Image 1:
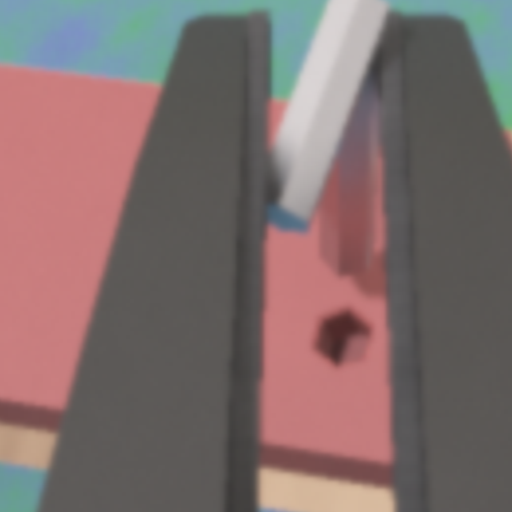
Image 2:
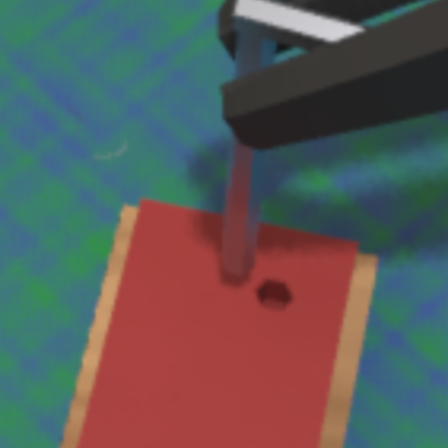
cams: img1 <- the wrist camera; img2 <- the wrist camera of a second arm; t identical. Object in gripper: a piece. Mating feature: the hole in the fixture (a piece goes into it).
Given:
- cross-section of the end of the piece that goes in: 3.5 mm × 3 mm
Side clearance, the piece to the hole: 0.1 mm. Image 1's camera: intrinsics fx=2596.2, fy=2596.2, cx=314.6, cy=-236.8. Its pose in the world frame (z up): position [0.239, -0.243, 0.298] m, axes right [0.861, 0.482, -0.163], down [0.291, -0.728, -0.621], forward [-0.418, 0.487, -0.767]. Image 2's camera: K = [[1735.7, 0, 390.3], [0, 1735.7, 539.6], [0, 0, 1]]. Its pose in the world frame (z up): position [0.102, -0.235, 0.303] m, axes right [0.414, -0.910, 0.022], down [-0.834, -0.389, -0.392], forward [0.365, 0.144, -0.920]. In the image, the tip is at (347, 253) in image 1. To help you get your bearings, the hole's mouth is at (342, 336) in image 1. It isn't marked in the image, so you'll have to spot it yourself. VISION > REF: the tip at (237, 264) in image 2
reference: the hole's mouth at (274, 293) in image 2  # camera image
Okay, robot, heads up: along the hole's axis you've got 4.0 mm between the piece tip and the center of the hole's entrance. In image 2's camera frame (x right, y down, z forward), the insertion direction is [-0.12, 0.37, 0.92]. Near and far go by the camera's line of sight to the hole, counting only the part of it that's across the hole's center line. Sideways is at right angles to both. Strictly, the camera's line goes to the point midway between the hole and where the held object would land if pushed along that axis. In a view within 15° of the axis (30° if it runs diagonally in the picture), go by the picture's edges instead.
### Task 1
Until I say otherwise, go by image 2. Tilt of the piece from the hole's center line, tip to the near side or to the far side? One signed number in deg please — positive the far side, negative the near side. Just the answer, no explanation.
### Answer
-11
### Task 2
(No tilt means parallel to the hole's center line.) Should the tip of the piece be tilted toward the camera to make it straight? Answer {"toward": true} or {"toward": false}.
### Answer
{"toward": false}
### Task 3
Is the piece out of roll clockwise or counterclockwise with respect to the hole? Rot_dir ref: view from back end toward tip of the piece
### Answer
clockwise
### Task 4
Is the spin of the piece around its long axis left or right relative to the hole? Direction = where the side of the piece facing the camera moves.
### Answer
left
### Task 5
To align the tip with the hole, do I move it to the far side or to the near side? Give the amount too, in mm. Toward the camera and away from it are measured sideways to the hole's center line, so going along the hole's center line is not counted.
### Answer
0.6 mm to the near side
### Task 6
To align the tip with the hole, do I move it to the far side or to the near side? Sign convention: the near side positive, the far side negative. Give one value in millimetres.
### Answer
0.6
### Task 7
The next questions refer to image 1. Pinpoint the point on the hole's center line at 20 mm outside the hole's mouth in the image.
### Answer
(280, 210)
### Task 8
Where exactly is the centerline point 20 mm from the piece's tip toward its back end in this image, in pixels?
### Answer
(349, 122)
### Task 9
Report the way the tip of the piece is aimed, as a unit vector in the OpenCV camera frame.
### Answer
[0.00, 0.53, 0.85]
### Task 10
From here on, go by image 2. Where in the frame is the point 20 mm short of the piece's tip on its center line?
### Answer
(250, 116)
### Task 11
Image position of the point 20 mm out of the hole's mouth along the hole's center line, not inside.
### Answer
(287, 183)
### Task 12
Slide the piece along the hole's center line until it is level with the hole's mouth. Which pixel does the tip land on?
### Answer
(236, 284)
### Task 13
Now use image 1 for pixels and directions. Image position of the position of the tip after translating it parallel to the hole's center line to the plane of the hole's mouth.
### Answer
(358, 278)
